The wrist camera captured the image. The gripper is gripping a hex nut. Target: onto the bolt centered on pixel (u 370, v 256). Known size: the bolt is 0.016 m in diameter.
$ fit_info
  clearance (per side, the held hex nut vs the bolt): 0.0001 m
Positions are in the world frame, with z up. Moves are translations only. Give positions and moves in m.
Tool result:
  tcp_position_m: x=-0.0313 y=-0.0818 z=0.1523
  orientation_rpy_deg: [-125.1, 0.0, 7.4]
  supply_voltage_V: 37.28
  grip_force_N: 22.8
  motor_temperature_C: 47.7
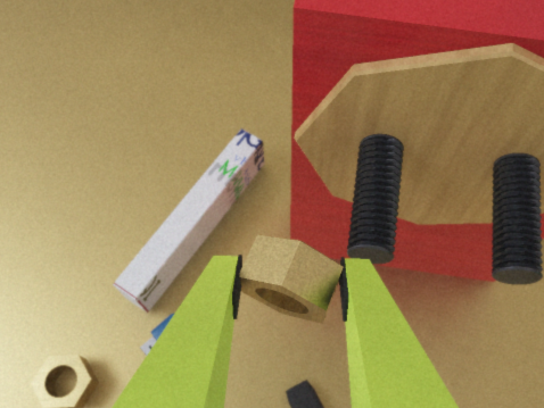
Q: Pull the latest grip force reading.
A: 22.8 N

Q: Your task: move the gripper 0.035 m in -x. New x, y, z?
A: x=-0.0663 y=-0.0818 z=0.1523
